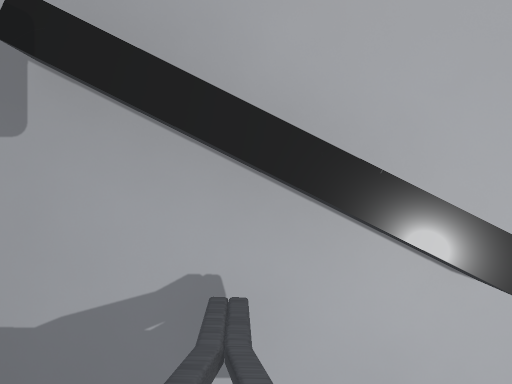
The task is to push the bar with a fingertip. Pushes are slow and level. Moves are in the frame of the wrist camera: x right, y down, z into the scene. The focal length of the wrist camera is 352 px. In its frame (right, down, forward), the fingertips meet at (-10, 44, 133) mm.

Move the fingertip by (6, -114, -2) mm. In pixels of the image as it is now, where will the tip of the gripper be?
(244, 3)

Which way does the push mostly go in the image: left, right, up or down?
up

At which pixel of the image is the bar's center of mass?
(269, 148)

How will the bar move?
It slides, and turns clockwise by about 25° (seen from above).

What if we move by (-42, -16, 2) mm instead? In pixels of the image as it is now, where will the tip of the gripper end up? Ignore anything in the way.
(118, 263)

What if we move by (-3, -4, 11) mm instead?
(224, 288)

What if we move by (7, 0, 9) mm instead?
(248, 300)

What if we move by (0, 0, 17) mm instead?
(232, 294)
